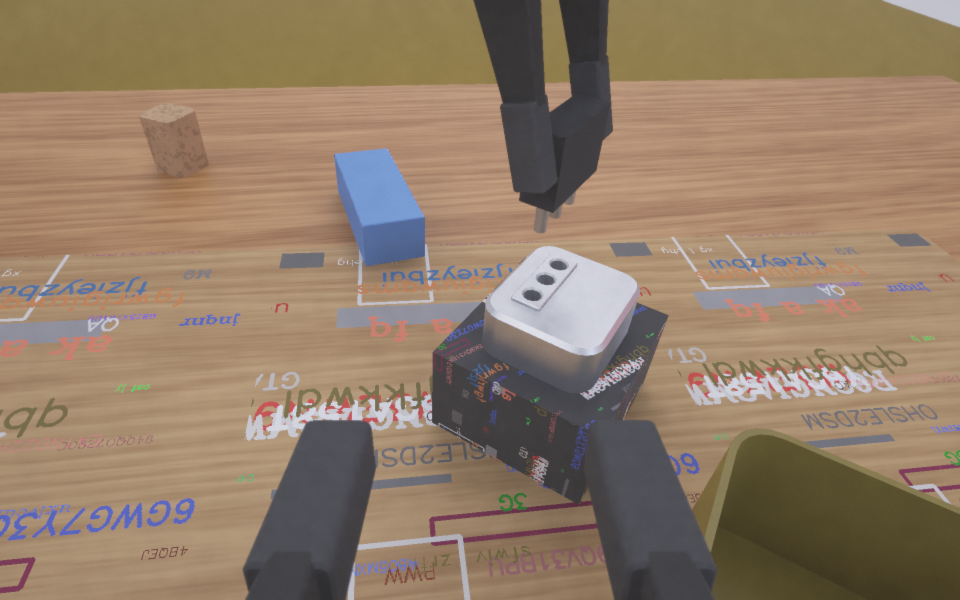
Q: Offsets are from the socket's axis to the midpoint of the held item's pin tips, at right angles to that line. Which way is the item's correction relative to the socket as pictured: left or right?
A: Right
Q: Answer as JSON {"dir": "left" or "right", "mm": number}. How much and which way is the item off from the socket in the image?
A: {"dir": "left", "mm": 1.0}
